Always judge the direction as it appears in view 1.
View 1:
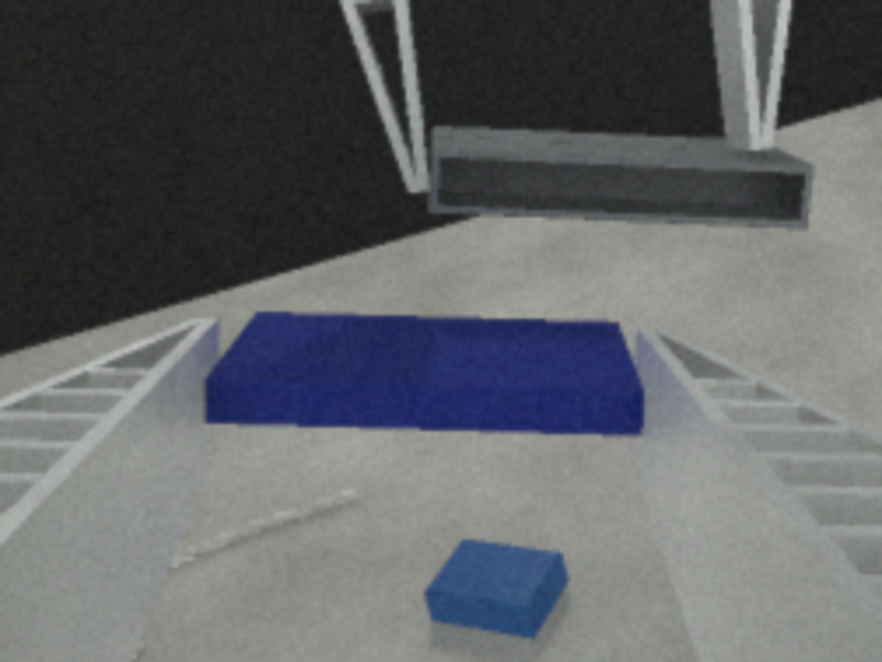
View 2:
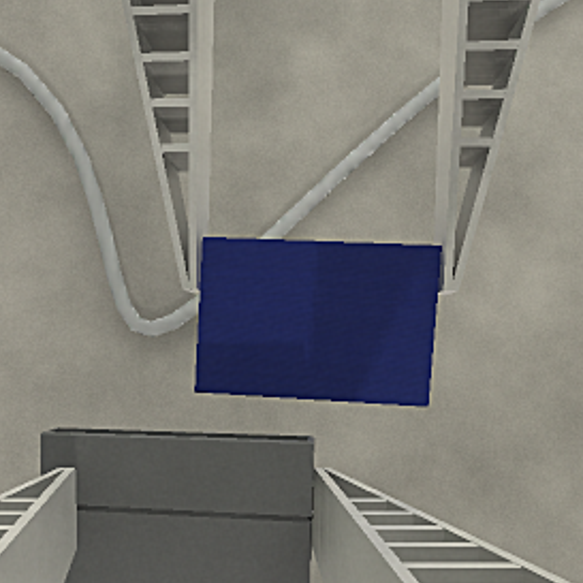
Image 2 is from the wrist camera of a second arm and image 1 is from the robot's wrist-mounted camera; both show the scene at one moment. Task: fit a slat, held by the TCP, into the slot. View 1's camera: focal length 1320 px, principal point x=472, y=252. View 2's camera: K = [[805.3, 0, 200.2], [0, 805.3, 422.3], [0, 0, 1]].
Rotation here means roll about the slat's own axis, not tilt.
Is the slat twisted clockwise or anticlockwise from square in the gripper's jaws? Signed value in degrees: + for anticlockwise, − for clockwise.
0
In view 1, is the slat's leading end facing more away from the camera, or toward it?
away
